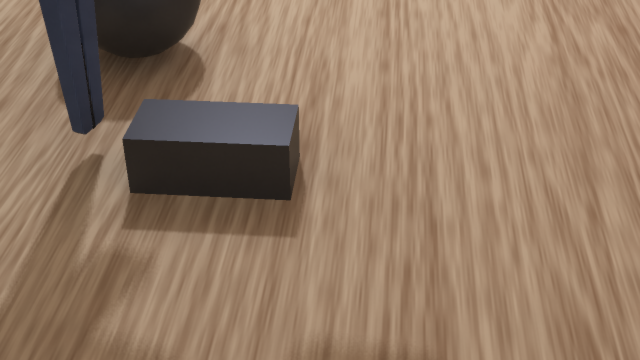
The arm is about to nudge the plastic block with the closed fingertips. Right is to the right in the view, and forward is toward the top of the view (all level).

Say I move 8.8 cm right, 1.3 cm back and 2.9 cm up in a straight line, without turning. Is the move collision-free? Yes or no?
No
